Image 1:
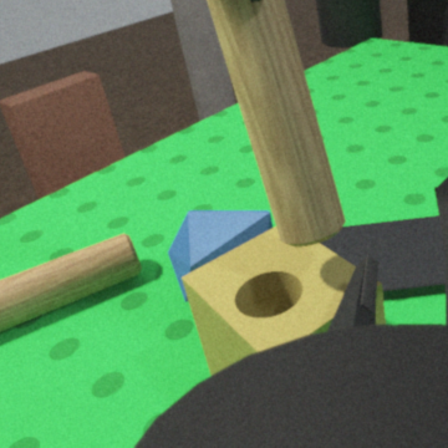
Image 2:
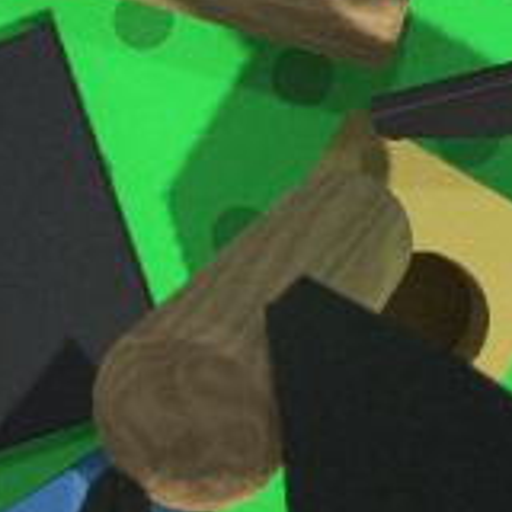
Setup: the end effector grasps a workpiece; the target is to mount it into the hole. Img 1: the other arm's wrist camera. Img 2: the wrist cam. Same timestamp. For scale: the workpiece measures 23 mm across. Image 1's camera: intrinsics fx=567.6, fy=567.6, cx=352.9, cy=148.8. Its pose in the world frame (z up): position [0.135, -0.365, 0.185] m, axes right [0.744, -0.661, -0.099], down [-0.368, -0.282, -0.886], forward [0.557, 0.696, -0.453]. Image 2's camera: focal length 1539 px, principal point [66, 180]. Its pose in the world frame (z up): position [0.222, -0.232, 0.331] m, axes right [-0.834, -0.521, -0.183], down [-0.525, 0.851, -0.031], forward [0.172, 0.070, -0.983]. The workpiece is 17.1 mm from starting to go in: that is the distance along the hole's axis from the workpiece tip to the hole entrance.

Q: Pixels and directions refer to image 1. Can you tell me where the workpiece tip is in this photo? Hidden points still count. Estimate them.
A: [314, 234]
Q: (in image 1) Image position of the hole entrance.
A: [269, 293]
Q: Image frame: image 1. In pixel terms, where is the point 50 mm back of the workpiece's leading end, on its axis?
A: [273, 92]
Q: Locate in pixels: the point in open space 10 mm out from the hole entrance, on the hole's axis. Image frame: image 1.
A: [264, 270]
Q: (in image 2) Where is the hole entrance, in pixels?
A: [420, 317]
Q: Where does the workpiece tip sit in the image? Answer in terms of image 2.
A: [343, 235]
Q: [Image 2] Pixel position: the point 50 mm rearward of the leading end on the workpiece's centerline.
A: [272, 318]
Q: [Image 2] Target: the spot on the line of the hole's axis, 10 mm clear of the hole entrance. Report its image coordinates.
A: [422, 321]
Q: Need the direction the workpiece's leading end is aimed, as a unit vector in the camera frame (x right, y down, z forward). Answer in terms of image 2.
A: [0.36, -0.19, 0.91]
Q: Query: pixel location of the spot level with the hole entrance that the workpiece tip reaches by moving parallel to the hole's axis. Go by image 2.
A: [344, 235]
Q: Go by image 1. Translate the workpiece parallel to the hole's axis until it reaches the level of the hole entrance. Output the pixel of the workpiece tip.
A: [320, 273]
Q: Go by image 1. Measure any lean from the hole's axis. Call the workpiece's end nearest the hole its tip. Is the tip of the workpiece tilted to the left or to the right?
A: The tip is tilted to the right.
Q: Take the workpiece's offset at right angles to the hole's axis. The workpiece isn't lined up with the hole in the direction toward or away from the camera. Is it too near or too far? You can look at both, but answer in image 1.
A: Too far
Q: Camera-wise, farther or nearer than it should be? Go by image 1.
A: Farther
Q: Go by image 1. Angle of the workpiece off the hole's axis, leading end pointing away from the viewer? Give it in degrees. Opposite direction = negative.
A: -16
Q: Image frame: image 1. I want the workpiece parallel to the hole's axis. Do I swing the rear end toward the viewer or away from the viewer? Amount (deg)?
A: Toward, 16 degrees
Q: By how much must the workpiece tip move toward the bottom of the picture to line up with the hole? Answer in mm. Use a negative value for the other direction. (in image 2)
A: 14.4
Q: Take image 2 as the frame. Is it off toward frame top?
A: Yes
